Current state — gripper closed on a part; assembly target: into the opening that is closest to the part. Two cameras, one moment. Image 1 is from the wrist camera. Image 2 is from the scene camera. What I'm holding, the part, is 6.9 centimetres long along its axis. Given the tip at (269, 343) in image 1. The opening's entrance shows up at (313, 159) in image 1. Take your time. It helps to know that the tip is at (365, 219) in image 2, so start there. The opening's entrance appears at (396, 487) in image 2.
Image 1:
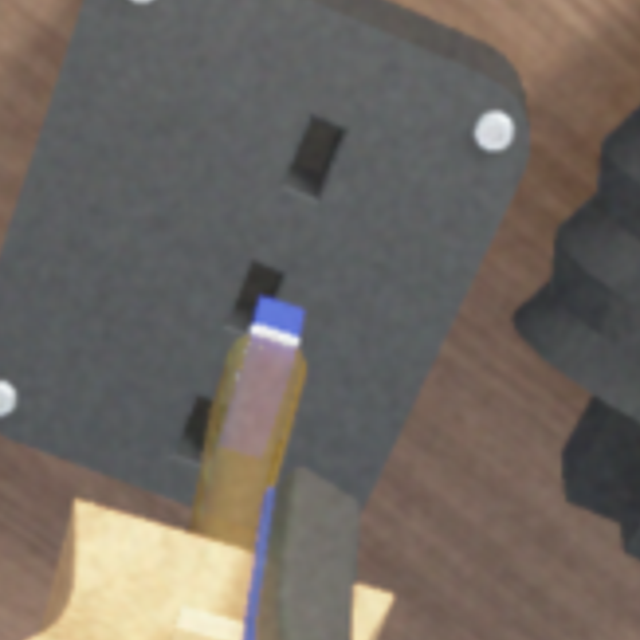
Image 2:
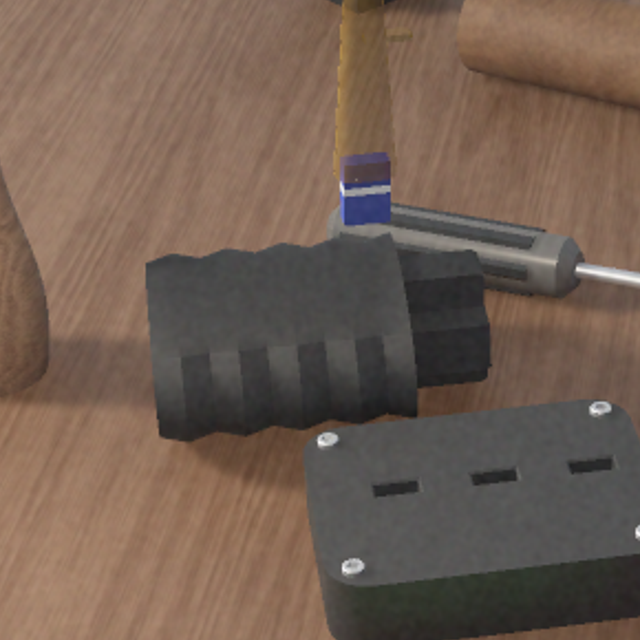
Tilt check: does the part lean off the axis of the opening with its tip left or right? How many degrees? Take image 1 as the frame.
right, 1°
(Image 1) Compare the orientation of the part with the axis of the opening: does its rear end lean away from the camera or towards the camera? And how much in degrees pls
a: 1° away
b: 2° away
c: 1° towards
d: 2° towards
b
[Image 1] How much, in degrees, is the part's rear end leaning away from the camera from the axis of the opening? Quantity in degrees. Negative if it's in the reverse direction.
2
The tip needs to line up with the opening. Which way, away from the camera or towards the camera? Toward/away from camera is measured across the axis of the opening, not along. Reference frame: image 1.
away
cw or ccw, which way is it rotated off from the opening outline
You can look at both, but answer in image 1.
ccw
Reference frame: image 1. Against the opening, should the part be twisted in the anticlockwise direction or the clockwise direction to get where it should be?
clockwise
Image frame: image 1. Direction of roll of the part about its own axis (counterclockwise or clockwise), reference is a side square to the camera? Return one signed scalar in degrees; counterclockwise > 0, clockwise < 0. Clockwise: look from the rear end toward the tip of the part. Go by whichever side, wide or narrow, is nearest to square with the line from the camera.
-4
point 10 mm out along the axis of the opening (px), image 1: (308, 187)
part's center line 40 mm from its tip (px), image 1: (213, 583)
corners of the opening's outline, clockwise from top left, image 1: (311, 117), (344, 131), (316, 199), (283, 186)
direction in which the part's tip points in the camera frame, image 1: [0.05, -0.55, 0.83]
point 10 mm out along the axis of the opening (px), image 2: (394, 445)
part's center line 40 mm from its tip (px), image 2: (363, 24)
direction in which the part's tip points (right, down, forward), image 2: [0.00, 0.88, 0.48]
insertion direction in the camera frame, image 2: [0.04, 0.88, 0.47]
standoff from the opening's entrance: 62.1 mm
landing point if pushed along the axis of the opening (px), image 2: (382, 494)
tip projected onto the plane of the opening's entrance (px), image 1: (308, 129)
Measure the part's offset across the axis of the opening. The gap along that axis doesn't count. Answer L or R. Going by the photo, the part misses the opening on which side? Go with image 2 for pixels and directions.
L
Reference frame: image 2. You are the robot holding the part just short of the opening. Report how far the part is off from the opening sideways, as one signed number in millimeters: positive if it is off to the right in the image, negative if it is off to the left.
-2.9 mm
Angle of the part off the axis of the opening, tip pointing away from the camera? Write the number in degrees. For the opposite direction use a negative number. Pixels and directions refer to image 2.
0
